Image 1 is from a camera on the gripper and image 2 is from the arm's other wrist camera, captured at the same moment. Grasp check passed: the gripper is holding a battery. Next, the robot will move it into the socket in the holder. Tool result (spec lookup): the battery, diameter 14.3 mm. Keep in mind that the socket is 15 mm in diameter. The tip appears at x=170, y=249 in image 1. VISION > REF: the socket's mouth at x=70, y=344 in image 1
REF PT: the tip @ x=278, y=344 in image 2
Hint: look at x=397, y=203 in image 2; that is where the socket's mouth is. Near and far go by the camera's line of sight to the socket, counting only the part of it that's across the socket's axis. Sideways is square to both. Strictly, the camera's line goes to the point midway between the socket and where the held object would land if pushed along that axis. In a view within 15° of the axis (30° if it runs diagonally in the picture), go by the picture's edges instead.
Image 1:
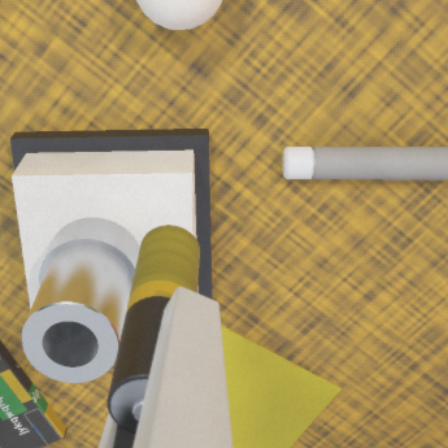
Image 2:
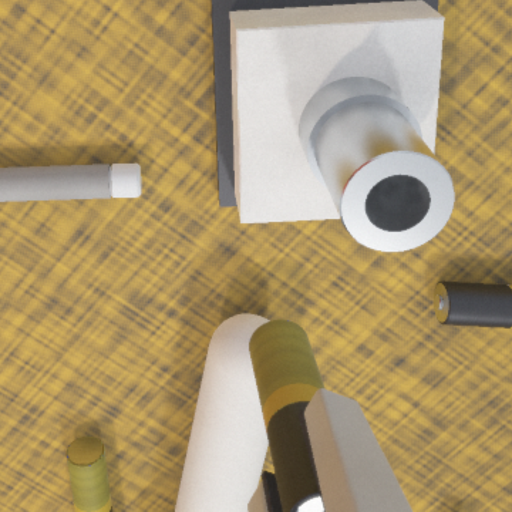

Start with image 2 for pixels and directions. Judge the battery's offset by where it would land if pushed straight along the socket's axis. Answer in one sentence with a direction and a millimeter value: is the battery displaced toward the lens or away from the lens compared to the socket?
It is displaced 21.9 mm away from the lens.

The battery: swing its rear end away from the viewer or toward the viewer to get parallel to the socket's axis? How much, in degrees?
Away, 2°

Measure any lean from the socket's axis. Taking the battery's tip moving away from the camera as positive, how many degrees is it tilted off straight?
2°

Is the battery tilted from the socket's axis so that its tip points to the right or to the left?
Left

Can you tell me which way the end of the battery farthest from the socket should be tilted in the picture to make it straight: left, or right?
Left

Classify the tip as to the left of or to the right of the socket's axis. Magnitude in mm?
Left, 37.1 mm
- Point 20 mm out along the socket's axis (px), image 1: x=54, y=397
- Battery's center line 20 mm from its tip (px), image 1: x=162, y=301
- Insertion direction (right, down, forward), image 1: [0.03, -0.38, 0.92]
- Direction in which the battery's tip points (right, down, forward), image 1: [0.05, -0.42, 0.90]
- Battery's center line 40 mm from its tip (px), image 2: x=315, y=478
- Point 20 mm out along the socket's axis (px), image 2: x=426, y=252
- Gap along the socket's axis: 6.7 mm
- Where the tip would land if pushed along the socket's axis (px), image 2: x=274, y=325
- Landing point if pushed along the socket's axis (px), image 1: x=171, y=235
